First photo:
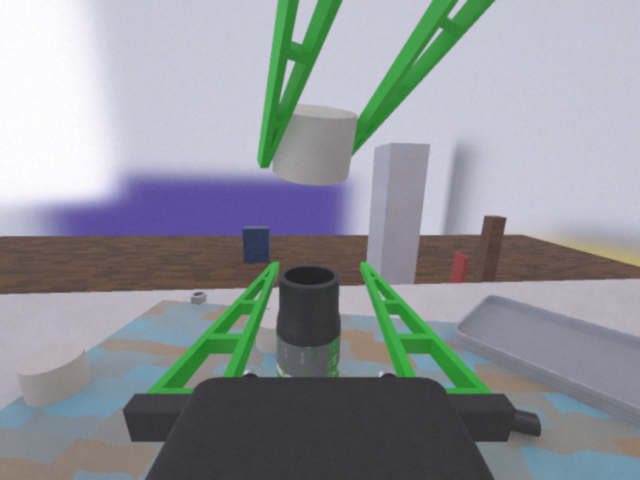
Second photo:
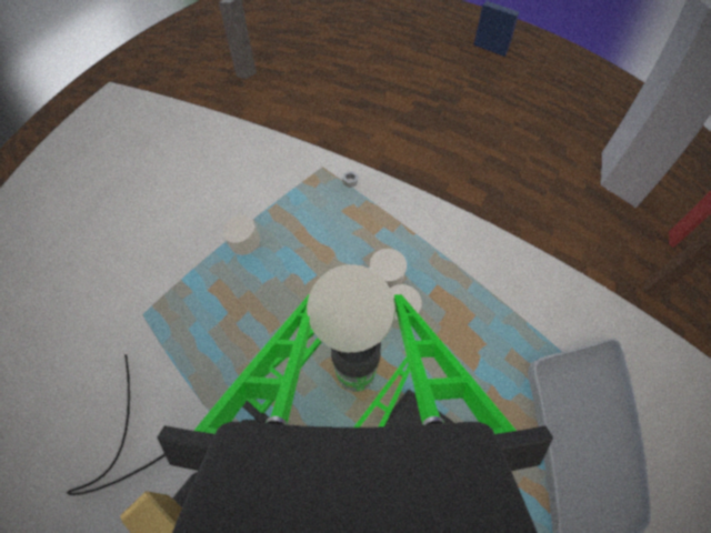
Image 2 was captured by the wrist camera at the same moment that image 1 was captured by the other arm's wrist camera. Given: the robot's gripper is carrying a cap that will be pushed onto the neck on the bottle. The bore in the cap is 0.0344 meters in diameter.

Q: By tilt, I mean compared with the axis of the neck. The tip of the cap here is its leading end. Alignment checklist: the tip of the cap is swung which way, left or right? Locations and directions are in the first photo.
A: left

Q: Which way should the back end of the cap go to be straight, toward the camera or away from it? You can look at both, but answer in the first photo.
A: Away from the camera, by 19°.

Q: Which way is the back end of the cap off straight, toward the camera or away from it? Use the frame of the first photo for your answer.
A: Toward the camera, by 19°.

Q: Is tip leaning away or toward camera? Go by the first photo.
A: away

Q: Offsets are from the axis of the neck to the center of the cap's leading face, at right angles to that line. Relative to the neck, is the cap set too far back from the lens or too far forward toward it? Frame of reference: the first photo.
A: Too far back from the lens, 2.1 mm.

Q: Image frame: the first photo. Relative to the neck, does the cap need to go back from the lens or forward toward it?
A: Forward toward the lens, 2.1 mm.

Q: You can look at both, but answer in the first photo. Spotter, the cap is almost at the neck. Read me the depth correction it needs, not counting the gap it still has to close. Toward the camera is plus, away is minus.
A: +2.1 mm
